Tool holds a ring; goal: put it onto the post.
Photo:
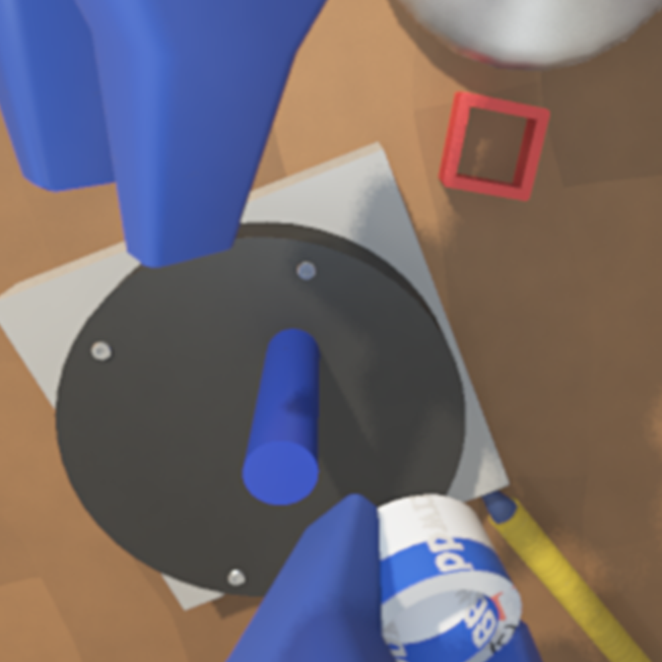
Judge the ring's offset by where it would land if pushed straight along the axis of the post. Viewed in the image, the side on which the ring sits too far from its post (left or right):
Right

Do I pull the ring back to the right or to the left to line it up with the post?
left

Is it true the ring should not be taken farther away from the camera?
No

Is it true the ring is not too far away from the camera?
Yes

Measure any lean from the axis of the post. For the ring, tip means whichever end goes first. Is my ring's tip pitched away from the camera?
No.

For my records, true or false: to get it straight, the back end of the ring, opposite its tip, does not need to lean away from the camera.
True

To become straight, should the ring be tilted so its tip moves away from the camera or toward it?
It should be tilted so its tip moves away from the camera.

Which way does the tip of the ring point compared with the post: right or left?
Left

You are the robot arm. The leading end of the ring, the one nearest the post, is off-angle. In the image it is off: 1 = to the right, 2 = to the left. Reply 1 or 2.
2
